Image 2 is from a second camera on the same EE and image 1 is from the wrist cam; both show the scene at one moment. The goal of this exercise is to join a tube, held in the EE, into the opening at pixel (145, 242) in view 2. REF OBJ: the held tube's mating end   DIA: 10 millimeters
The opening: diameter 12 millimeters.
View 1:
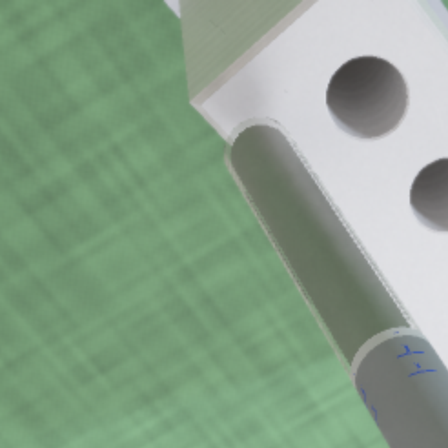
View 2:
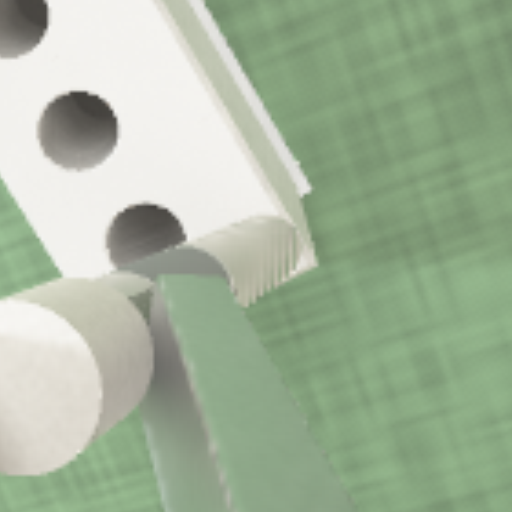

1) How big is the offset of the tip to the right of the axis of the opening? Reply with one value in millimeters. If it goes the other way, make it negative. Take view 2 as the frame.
17
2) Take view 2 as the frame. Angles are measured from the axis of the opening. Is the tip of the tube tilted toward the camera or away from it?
away
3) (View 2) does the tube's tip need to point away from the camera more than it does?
no
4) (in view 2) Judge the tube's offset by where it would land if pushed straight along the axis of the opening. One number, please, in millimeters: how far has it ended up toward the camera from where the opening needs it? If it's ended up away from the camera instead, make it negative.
+2 mm
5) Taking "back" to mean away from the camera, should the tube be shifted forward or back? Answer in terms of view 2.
back
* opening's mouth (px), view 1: (367, 98)
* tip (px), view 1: (256, 147)
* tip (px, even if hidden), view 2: (265, 248)
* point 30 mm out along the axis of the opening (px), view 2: (133, 303)
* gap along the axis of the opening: 8 mm
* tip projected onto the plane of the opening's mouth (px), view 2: (263, 234)
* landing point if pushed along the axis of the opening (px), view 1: (252, 128)
